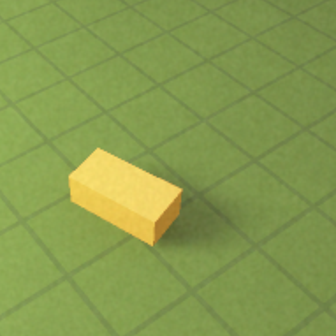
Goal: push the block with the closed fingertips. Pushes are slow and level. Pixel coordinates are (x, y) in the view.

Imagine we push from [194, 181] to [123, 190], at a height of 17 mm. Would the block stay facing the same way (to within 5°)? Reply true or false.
false
